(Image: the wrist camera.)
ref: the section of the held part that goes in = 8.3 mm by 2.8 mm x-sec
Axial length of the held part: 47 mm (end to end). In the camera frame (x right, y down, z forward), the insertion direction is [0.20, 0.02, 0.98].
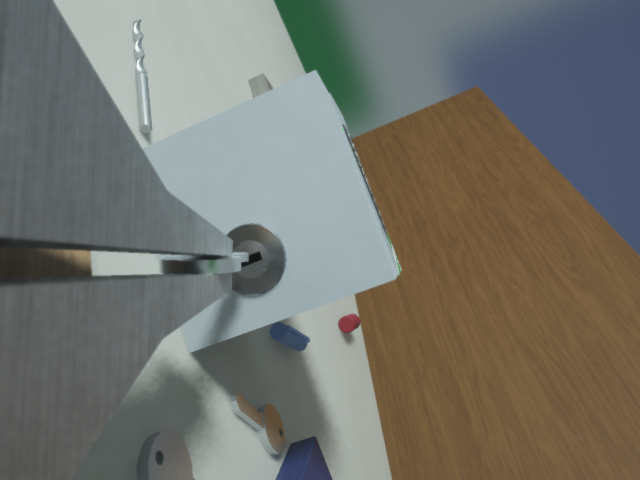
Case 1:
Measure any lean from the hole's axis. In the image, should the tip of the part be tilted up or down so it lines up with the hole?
down
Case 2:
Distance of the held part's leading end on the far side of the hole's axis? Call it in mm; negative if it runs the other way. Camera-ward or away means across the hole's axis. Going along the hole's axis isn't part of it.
0.6
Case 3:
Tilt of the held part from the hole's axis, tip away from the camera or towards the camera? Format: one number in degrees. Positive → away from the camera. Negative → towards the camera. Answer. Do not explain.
1
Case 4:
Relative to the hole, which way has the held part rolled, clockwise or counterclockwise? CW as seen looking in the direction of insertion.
Clockwise
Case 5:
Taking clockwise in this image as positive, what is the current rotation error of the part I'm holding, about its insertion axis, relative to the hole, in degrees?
+21°
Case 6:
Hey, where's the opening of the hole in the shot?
x=250, y=259
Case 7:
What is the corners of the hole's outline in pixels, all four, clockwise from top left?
x=238, y=259, x=259, y=251, x=262, y=259, x=241, y=267
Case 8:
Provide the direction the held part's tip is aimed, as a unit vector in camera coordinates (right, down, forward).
[0.17, -0.02, 0.99]
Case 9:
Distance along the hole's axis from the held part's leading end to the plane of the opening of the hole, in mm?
7.0 mm
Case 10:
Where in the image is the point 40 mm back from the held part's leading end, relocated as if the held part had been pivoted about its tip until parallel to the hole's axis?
x=191, y=260
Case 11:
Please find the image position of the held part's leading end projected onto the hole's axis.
x=243, y=260
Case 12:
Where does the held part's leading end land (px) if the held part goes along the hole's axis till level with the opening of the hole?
x=248, y=255
